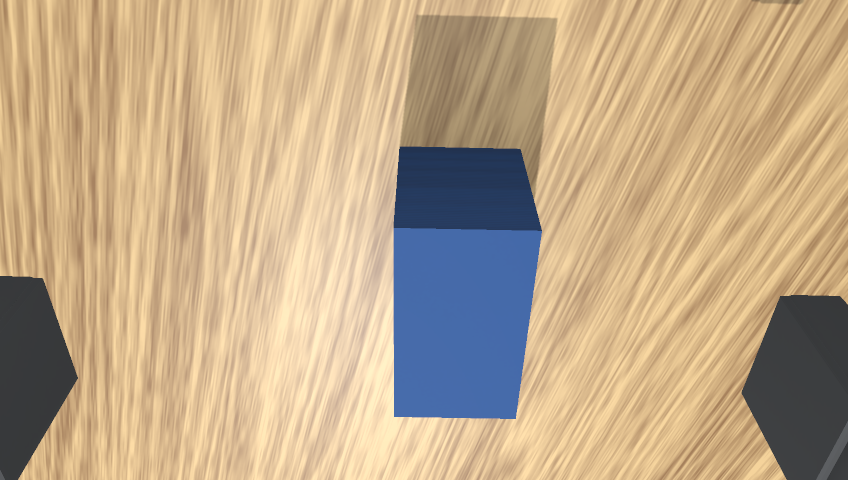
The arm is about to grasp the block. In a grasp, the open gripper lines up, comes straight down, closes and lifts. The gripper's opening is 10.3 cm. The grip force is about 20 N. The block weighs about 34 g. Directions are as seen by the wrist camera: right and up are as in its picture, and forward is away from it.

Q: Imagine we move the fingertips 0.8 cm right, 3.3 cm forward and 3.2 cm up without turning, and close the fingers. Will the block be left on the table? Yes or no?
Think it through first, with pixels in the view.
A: Open fingertips: [192, 143] and [716, 156]
Their height above the table: 0.8 cm
Way in: clear.
The fingers overlap it by 2.3 cm from their tips.
Width at the pads: 2.5 cm
Once gripped, the pads press on it head-on.
Weight: about 34 g
Center of mass: [457, 282], 2.2 cm horizontally from the middle of where it's gripped
The pads can hold that.
Answer: No

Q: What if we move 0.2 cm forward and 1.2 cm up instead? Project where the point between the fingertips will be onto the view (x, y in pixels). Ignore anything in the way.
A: [413, 253]
